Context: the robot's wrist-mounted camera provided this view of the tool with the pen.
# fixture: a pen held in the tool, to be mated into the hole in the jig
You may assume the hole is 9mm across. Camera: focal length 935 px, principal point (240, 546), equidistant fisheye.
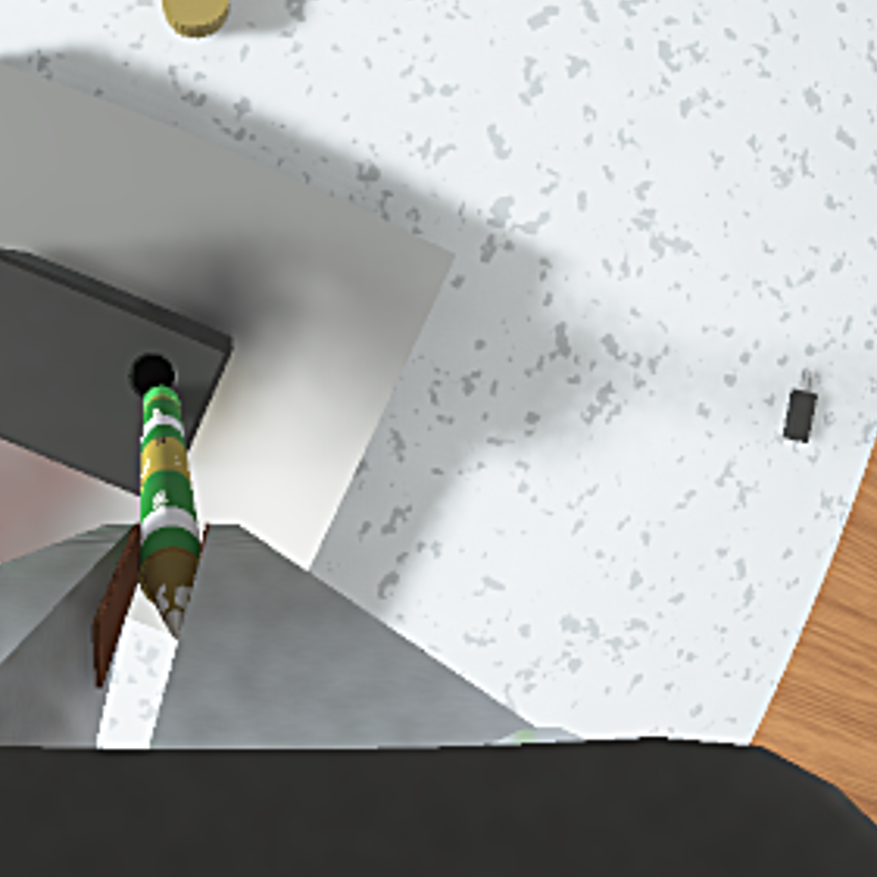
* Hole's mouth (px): (153, 376)
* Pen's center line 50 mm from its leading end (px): (164, 461)
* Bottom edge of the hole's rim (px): (153, 397)
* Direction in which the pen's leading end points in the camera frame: [-0.09, -0.34, 0.94]
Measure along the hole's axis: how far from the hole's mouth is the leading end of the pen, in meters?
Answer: Unclear when looking along the axis: about 0.0000 to 0.0100 m. A look from the side would help.
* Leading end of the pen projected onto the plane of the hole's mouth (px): (161, 401)
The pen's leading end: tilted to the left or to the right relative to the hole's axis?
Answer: Left
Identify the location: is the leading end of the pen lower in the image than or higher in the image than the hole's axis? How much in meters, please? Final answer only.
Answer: Lower, 0.0055 m
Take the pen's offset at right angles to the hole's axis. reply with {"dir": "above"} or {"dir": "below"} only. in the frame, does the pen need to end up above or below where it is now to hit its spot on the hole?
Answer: {"dir": "above"}
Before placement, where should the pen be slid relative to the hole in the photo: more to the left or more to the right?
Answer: It should be slid more to the left.
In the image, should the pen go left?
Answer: Yes
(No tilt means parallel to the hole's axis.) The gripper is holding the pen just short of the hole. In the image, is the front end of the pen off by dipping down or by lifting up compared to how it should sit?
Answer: up
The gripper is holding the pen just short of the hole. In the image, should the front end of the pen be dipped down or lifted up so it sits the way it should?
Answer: down
